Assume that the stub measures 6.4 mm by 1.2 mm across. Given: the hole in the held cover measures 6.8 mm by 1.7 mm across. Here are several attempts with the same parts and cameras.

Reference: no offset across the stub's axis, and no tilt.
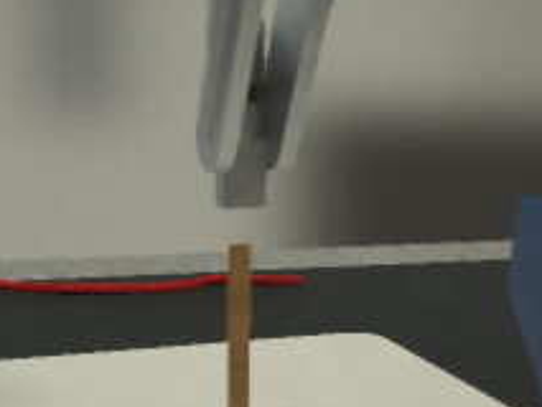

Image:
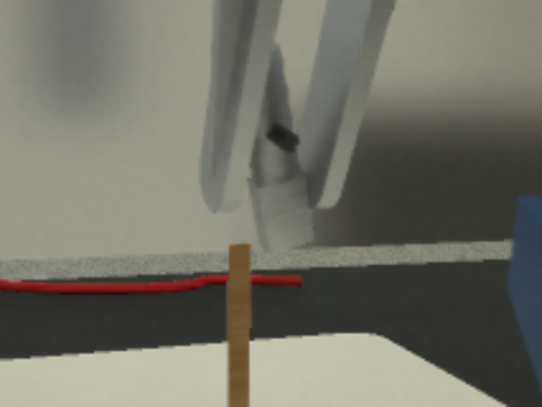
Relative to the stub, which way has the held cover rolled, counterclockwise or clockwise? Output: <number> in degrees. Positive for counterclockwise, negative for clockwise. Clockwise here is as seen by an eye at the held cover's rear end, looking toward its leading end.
-0.8

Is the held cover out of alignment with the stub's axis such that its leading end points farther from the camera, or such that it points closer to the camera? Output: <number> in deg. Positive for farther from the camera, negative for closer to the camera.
17.5

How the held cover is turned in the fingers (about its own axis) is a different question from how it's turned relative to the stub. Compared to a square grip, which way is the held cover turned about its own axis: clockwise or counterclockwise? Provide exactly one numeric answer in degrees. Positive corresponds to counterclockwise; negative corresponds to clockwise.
1.8

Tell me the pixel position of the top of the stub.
x=240, y=244

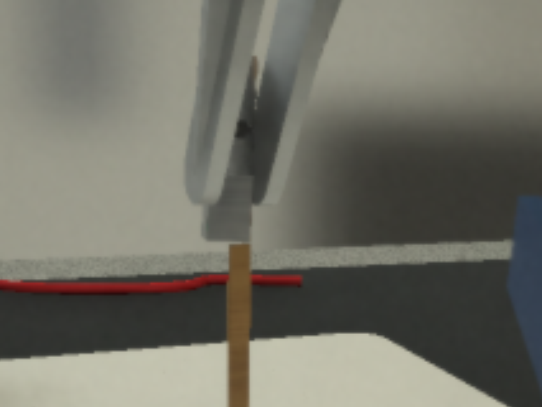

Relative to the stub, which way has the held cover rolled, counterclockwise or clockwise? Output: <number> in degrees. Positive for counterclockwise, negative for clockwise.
-8.3

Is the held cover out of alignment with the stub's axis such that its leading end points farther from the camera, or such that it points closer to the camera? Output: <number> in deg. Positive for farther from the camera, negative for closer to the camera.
-0.8

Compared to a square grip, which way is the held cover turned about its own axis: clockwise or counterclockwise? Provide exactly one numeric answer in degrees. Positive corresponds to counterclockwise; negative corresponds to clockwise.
-8.3

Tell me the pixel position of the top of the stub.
x=240, y=244

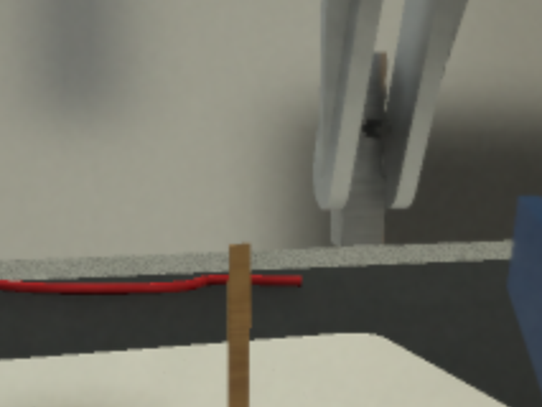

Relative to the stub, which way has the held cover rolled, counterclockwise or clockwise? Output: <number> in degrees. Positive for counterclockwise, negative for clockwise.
-3.0

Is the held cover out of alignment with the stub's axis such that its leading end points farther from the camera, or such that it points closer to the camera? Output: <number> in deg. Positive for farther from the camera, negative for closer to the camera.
0.0

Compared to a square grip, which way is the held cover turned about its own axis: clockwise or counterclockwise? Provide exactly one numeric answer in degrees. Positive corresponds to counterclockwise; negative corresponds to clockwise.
7.8

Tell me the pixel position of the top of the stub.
x=240, y=244

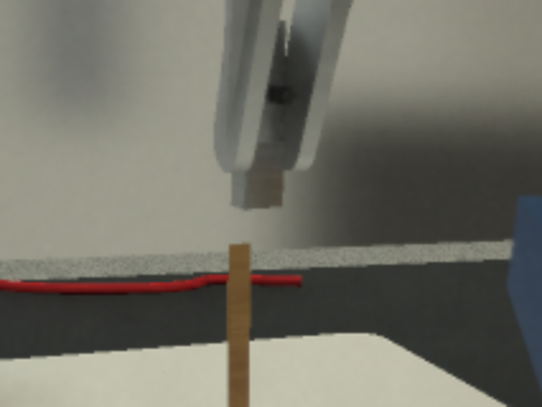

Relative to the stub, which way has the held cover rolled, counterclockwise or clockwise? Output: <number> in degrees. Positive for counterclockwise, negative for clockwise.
10.4

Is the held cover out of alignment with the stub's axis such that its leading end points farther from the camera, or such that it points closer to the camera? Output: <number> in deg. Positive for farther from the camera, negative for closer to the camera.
1.7

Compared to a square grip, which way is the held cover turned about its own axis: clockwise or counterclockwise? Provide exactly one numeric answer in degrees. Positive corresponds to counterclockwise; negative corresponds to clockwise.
10.4

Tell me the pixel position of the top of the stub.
x=240, y=244

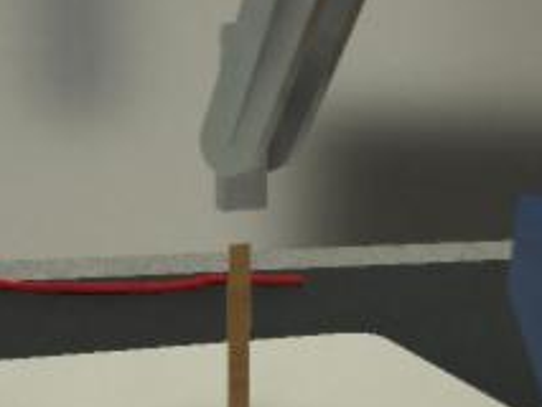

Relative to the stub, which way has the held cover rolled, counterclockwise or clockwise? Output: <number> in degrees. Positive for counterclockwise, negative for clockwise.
0.0

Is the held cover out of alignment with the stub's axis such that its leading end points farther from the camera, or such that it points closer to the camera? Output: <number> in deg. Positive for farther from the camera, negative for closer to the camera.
-0.4

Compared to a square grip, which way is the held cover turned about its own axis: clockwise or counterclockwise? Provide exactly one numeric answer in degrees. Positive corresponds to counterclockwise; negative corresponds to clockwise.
-31.9

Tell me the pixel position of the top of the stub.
x=240, y=244

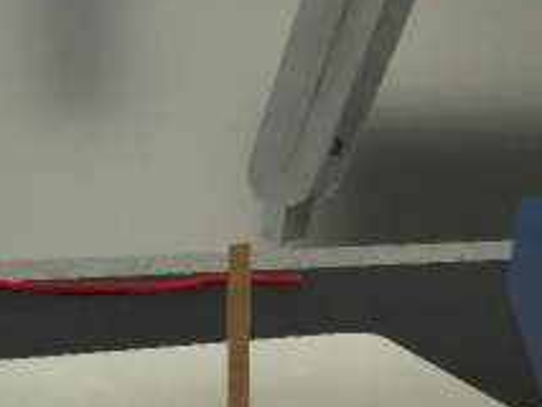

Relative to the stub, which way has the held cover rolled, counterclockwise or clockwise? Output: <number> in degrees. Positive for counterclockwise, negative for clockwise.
25.4

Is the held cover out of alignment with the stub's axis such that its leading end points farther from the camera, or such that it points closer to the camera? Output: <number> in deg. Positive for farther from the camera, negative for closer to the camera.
13.4

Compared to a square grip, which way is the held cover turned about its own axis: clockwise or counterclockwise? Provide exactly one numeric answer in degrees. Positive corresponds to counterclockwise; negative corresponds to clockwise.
-20.6

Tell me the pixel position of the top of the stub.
x=240, y=244

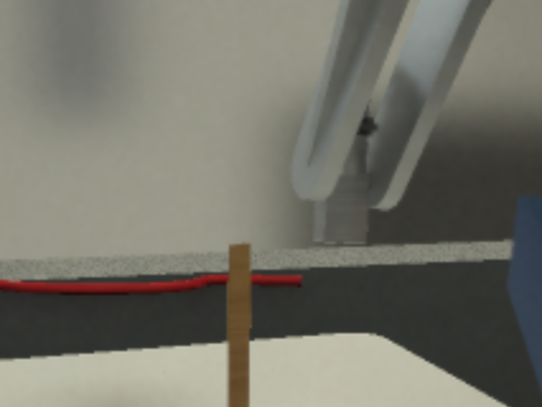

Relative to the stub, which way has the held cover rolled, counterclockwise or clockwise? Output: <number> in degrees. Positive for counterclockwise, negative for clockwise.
0.0

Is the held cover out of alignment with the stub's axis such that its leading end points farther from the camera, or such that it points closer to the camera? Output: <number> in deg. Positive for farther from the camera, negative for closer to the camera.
-0.4

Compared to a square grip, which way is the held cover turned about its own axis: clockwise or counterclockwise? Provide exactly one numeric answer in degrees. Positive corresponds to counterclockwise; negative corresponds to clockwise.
0.0

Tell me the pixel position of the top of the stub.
x=240, y=244
